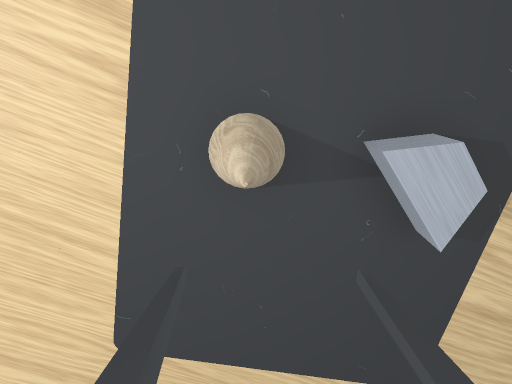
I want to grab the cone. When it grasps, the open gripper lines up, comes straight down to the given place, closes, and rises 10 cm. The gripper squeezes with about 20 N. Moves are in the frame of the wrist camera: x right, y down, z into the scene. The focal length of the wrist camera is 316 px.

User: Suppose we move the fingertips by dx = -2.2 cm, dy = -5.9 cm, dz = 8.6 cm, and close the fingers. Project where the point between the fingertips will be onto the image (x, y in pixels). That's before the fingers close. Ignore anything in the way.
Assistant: (231, 150)

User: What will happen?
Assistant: A finger catches its edge, and pushes it aside.

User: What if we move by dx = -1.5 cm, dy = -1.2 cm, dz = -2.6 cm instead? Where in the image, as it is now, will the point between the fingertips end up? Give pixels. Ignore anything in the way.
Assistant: (226, 257)

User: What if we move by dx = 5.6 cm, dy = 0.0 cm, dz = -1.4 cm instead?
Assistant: (441, 286)

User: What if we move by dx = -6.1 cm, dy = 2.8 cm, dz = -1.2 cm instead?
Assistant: (93, 367)

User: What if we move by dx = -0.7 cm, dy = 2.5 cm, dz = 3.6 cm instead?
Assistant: (254, 306)

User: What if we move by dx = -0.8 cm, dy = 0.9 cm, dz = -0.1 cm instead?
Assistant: (249, 300)

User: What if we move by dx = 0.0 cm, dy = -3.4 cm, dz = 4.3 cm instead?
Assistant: (267, 186)

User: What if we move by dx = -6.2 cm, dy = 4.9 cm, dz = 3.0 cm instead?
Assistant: (137, 363)

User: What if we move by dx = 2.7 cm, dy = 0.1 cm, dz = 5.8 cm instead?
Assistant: (314, 249)
